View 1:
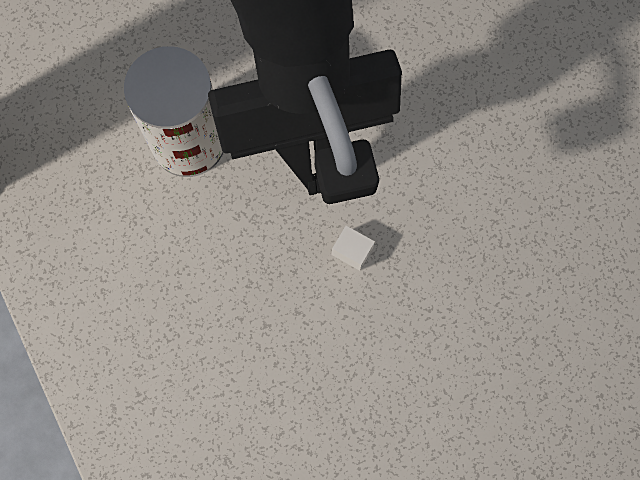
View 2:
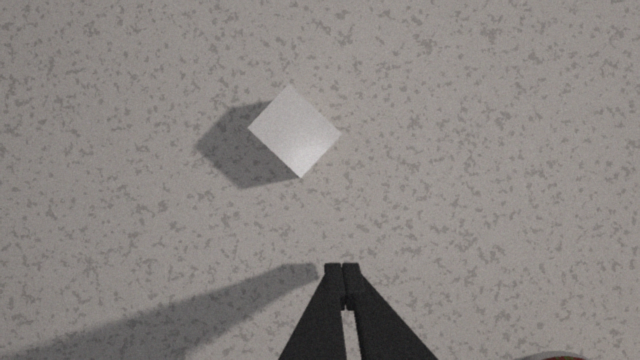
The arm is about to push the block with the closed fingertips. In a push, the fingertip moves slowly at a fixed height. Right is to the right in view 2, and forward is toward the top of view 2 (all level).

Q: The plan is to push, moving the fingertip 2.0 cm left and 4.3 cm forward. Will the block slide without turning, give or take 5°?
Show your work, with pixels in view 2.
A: The push goes from [341, 271] to [294, 166].
In view 2, it goes mostly up.
The center of mass is at [296, 134].
The push's line passes left of the center of mass.
Pushing up, left of the center of mass, turns it clockwise.
Answer: No

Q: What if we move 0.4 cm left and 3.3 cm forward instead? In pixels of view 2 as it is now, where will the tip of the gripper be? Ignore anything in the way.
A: [331, 191]

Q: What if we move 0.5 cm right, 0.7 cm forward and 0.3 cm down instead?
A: [353, 252]

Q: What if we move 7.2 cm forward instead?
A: [341, 97]

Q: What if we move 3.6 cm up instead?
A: [349, 302]
